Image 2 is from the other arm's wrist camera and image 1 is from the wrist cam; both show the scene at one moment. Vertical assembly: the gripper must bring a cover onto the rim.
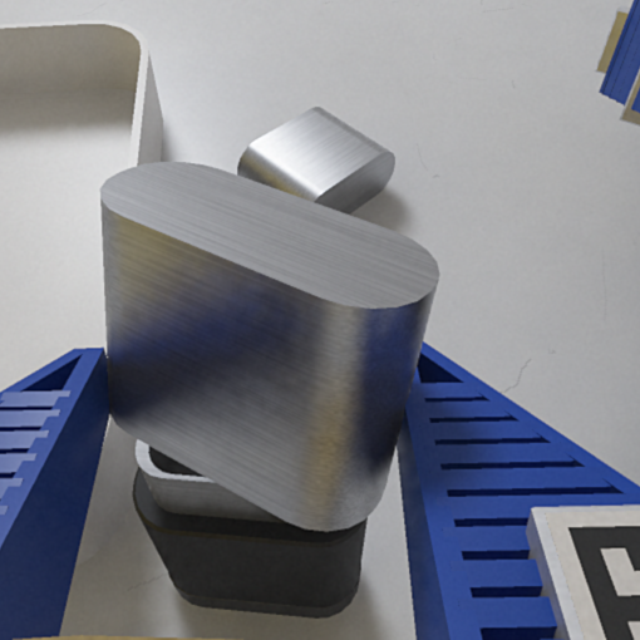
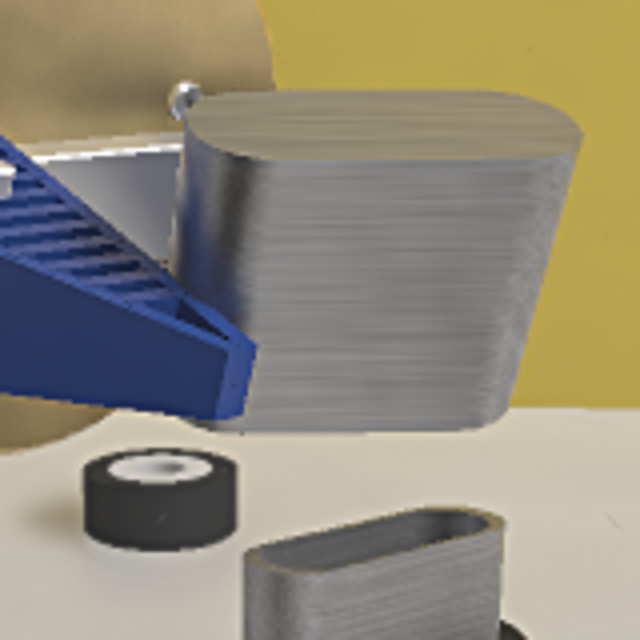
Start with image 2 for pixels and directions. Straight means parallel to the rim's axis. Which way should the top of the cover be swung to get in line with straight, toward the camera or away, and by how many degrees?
Away from the camera, 18.0°

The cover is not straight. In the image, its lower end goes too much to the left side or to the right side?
left

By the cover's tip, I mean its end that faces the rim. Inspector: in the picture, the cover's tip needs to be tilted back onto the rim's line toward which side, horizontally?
Right

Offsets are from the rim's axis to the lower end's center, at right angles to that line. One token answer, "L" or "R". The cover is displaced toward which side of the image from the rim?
L

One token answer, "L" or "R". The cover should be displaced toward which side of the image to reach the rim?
R

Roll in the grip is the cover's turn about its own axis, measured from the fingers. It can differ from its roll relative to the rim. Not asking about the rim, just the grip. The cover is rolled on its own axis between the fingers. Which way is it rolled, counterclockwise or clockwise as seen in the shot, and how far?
Clockwise, 29.3°

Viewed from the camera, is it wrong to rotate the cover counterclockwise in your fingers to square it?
No

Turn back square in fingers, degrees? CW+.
-29.3°

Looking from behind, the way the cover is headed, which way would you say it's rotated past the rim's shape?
Clockwise.

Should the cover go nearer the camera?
Yes
